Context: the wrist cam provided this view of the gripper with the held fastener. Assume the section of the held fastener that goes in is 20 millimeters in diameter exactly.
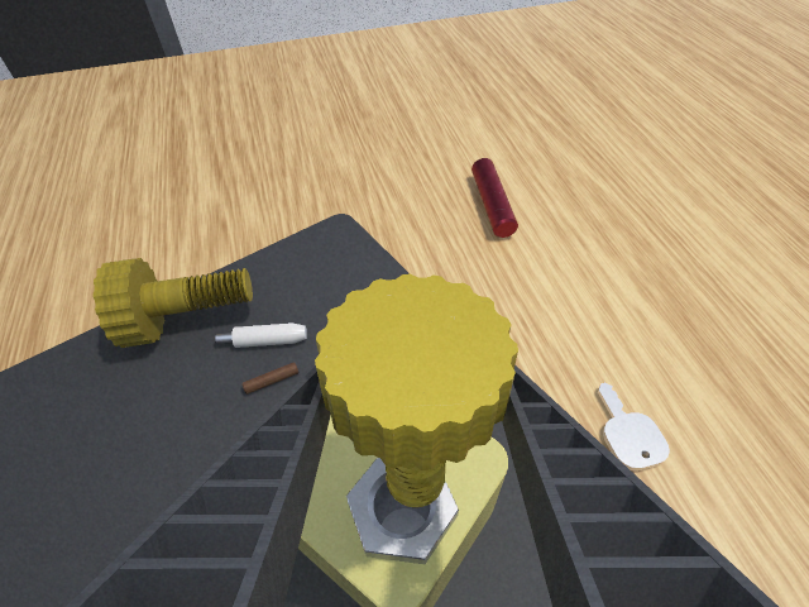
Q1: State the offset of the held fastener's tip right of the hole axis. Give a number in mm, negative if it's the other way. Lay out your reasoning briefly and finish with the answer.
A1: Tip at [415, 480], hole at [401, 502]
Gap along the axis ≈ 13.0 mm
Pushed straight in, it lands at [415, 493]
Its miss has a component of 14.2 px right
Scale that way ≈ 2.8 px/mm
Offset = 14.2 / 2.8 = 5.1 mm
Answer: +5.1

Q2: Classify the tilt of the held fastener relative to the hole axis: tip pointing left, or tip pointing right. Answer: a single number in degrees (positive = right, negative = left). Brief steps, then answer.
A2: Tip at [415, 480]
50 mm back along its center line: [415, 396]
If it were straight, that would be at [414, 410]
The difference has a component of 2.1 px right
At about 3.75 px/mm, that's 2.1 / 3.75 = 0.6 mm
Its upper end leans asin(0.6 / 50) = 1° that way, so its tip points left
Answer: -1

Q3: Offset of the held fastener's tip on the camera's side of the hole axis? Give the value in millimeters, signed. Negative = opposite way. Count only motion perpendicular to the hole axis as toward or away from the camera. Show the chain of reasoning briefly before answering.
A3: Tip at [415, 480], hole at [401, 502]
Gap along the axis ≈ 13.0 mm
Pushed straight in, it lands at [415, 493]
Its miss has a component of 8.0 px away from the camera
Scale that way ≈ 2.84 px/mm
Offset = 8.0 / 2.84 = 2.8 mm
Answer: -2.8

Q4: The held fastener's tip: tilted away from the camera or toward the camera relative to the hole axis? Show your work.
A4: If it were straight, the held fastener would be seen about 20° from end-on
It's seen about 25° from end-on
Its upper end leans 25 - 20 = 5° away from the camera, so its tip points toward the camera
Answer: toward

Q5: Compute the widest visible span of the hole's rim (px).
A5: 59 px

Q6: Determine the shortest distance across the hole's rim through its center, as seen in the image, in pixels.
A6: 57 px

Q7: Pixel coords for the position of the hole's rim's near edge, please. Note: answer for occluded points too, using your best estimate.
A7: [402, 532]

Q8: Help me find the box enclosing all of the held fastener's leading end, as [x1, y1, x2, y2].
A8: [388, 455, 442, 506]
